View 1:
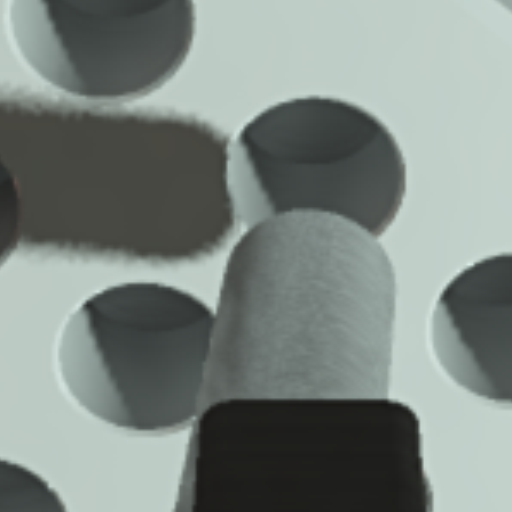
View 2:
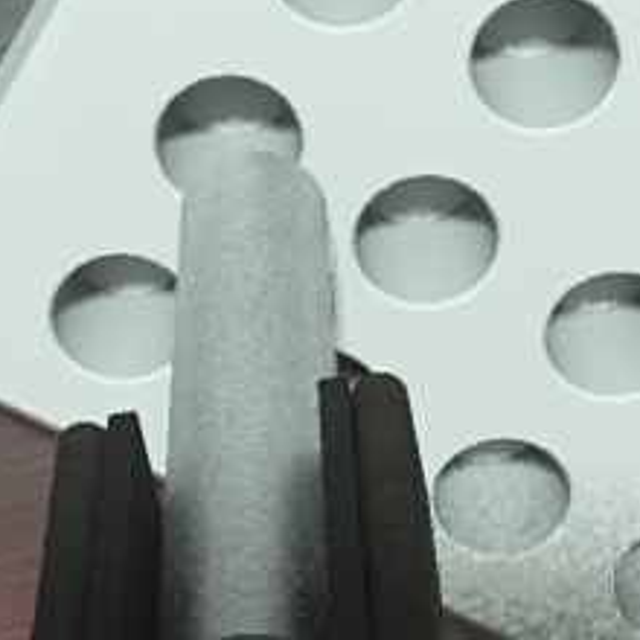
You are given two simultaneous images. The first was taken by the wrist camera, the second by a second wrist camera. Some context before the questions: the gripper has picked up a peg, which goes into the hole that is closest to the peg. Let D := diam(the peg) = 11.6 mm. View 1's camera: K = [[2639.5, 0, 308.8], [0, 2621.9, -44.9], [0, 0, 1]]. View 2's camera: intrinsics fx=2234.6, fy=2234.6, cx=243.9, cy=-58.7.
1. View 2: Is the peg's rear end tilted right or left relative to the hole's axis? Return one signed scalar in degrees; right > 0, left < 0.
0

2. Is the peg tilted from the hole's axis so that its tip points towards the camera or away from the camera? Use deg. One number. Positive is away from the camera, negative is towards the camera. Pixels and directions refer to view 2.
-4

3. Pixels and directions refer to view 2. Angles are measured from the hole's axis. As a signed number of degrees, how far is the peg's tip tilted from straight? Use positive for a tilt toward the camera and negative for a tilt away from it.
+4°

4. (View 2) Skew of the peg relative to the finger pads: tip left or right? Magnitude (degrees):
Right, 1 degree

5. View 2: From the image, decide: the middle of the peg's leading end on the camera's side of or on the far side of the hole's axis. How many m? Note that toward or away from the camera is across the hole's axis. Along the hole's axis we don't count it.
Camera's side, 0.0002 m

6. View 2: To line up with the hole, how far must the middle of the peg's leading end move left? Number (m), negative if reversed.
0.0021

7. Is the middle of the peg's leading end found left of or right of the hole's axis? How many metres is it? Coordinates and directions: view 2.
Right, 0.0021 m
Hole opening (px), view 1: [312, 179]
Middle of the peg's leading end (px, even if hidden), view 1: [310, 282]
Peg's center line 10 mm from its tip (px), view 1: [300, 354]
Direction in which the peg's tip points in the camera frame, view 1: [0.07, -0.35, 0.93]
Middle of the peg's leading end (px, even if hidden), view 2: [253, 208]
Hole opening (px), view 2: [228, 145]
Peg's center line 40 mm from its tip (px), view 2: [253, 549]
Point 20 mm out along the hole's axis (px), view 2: [227, 265]
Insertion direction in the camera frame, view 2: [0.00, -0.37, 0.93]
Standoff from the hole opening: 0.0114 m
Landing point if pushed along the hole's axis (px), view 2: [253, 143]
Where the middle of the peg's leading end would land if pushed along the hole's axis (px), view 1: [310, 205]

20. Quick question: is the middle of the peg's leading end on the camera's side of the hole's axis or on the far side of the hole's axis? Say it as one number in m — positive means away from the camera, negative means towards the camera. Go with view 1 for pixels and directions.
0.0021

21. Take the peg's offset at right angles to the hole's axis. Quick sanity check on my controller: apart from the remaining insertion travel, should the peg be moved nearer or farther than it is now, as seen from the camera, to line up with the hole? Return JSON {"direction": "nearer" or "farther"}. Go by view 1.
{"direction": "nearer"}
